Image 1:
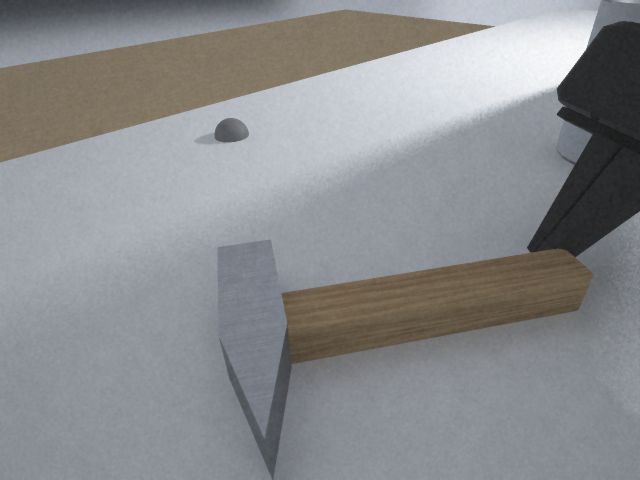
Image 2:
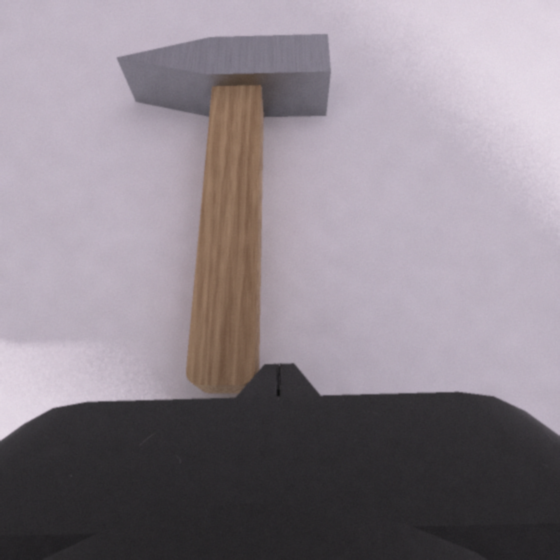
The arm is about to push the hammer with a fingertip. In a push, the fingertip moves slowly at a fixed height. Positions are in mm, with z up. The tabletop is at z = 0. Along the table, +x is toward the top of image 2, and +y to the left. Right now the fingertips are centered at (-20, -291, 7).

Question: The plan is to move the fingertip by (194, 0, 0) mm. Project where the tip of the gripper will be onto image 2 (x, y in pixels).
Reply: (279, 53)

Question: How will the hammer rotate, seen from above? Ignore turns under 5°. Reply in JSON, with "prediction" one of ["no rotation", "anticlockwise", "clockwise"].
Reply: {"prediction": "anticlockwise"}

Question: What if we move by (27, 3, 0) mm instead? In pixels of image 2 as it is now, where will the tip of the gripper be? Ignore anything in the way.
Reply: (273, 319)
